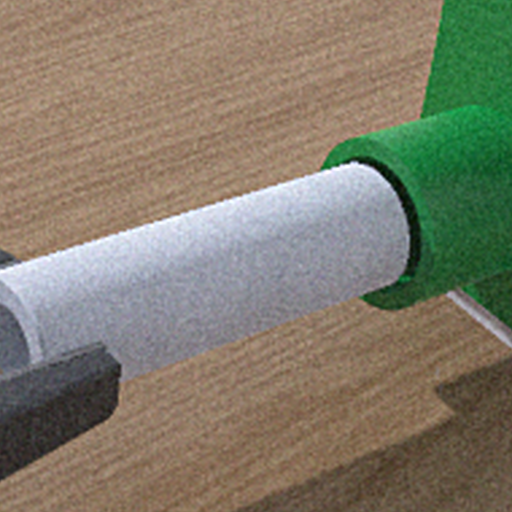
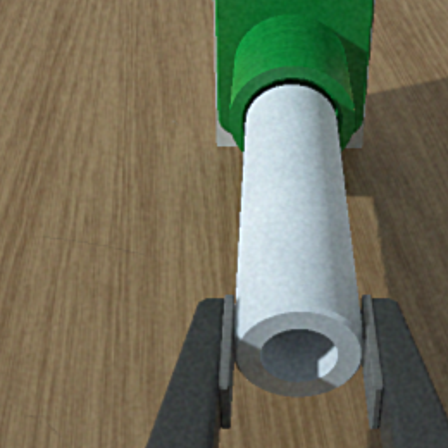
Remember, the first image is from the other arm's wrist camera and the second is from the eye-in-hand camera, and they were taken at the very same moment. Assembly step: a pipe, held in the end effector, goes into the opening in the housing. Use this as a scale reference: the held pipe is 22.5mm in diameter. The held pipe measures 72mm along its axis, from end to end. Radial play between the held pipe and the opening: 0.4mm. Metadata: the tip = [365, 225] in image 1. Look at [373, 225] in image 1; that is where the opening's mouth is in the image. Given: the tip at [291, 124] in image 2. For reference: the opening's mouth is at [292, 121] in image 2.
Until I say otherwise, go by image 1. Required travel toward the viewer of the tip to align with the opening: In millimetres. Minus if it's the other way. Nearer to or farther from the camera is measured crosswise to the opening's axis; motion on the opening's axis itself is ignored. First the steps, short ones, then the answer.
Image 1: tip at [365, 225], opening at [373, 225]
Image 2: tip at [291, 124], opening at [292, 121]
Let g be the gap along the axis, d the offset away from image 1's camera, and s the offset downward in image 1
s ≈ -0.3 mm
In image 1 it looks 1.3 mm out along the axis: 0.78 g + 0.62 d = 1.3
In image 2 it looks -0.3 mm across the axis (right is positive): -0.77 d + 0.64 s = -0.3
Solving: g = 1.6 mm, d = 0.1 mm
So: +0.1
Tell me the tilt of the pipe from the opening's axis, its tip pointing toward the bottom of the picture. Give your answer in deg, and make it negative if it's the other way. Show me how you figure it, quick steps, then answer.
Tip at [365, 225]
50 mm back along its center line: [130, 304]
If it were straight, that would be at [130, 302]
The difference has a component of 1.5 px toward the bottom of the picture
At about 6.3 px/mm, that's 1.5 / 6.3 = 0.2 mm
Its back end leans asin(0.2 / 50) = 0° that way
So: 0
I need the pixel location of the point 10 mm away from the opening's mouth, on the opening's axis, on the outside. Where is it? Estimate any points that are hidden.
[330, 239]
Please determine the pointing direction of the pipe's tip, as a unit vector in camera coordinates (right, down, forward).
[0.87, -0.29, 0.40]
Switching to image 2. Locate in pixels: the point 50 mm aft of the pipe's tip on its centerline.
[295, 264]
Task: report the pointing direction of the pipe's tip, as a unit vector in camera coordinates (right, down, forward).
[0.00, -0.52, 0.85]
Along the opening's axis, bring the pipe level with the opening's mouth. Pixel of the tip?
[291, 120]
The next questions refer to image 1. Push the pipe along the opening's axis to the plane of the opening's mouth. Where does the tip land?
[372, 223]
